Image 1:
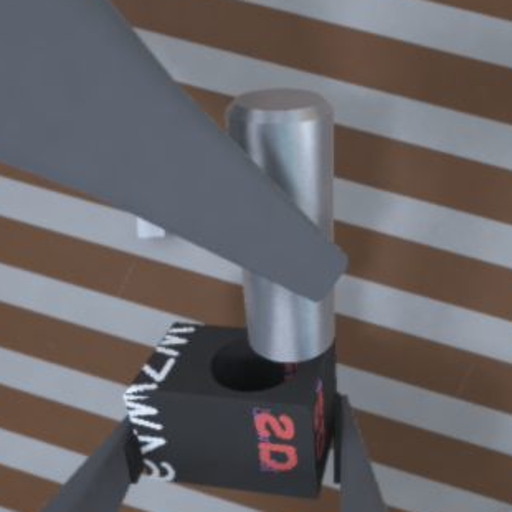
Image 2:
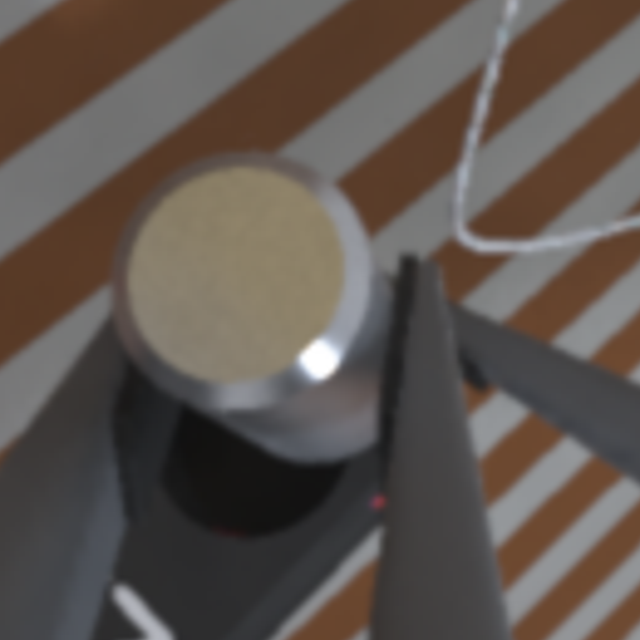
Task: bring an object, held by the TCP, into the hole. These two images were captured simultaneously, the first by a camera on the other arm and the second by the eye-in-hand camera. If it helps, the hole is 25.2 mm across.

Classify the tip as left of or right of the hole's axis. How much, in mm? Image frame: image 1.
10.4 mm right

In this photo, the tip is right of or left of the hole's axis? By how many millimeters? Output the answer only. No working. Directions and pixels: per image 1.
10.4 mm right

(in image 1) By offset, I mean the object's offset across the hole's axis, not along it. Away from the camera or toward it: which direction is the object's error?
Toward the camera.

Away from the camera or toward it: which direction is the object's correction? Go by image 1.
Away from the camera.

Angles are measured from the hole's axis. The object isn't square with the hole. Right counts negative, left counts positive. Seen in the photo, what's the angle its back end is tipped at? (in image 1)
-2°

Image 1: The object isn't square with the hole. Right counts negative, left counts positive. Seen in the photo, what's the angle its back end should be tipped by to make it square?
2°

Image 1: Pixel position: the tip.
(292, 341)

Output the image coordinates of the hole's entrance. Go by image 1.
(255, 361)

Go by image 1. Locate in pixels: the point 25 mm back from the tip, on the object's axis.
(287, 258)

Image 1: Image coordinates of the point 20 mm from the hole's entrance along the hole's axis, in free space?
(247, 302)

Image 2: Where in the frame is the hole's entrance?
(251, 432)

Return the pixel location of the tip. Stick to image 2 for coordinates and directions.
(321, 366)

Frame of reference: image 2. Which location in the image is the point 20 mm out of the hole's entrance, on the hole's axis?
(222, 420)

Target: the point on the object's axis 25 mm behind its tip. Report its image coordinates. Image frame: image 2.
(294, 336)

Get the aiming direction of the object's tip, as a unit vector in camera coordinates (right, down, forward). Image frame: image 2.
[-0.02, 0.33, 0.94]

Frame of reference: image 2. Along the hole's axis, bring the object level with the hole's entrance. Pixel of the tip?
(331, 374)

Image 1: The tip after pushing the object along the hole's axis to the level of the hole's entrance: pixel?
(294, 369)
